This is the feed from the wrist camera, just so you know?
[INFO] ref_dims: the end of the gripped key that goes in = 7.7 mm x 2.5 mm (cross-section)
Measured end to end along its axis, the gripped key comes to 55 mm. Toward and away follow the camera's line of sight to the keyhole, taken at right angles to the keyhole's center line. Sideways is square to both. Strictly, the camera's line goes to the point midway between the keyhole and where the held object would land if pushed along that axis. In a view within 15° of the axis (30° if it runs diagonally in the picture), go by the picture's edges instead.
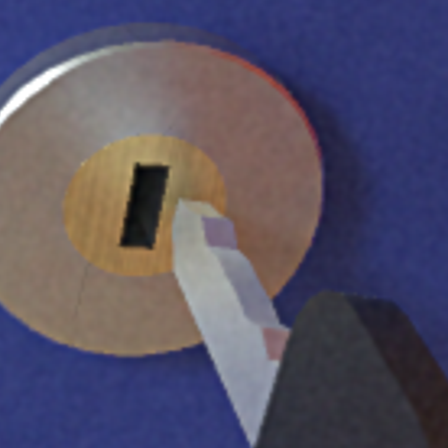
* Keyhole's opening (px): (144, 206)
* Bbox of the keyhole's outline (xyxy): [118, 162, 170, 249]
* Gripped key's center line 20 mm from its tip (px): (255, 346)
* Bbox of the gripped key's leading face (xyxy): [172, 198, 209, 227]
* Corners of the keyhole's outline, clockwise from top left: (134, 162), (170, 165), (153, 249), (118, 246)
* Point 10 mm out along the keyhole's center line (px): (174, 271)
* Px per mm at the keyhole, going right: 12.1
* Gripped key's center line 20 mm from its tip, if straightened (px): (261, 355)
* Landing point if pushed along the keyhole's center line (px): (186, 204)
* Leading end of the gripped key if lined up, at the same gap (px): (148, 214)

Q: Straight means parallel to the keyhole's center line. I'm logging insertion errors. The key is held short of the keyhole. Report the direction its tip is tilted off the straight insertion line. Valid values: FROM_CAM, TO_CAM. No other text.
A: FROM_CAM

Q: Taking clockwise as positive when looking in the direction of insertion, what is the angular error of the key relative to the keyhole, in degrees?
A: 4.2°

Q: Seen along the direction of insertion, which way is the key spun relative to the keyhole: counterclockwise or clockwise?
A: It's spun clockwise.

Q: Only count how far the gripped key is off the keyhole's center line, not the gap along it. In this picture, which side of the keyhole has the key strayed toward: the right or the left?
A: It has strayed toward the right.

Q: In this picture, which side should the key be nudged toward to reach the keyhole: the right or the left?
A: It should be nudged toward the left.
